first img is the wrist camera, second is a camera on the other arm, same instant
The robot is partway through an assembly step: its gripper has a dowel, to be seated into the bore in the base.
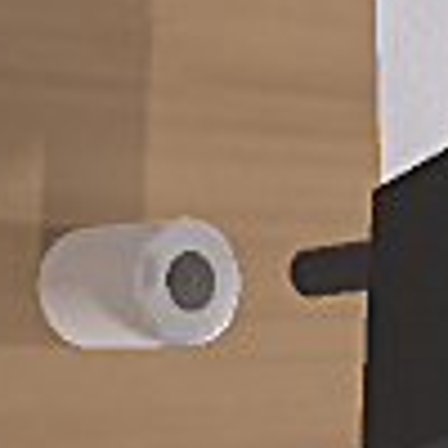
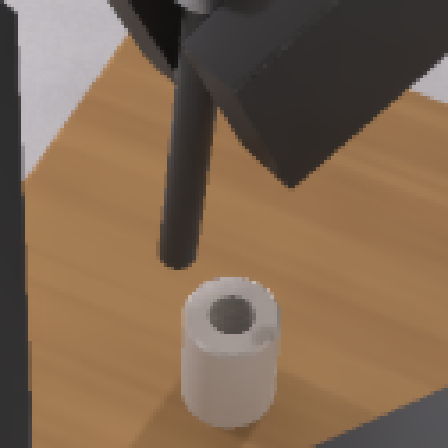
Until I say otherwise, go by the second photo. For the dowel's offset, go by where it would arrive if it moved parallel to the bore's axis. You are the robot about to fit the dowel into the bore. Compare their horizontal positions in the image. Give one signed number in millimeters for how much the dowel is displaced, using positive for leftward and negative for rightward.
+6.1 mm
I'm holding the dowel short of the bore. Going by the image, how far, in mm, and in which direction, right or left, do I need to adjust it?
6.1 mm, right
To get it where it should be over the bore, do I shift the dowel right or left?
right
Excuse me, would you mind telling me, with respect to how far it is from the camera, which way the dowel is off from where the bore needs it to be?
Too far from the camera
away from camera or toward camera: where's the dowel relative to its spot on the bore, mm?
away from camera, 2.5 mm
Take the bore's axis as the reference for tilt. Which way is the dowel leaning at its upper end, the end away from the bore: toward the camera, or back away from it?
Toward the camera
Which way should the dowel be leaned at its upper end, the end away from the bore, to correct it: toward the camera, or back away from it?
Back away from it
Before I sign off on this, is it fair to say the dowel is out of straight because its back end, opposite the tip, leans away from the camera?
No
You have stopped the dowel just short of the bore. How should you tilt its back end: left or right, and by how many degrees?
Left, 4°
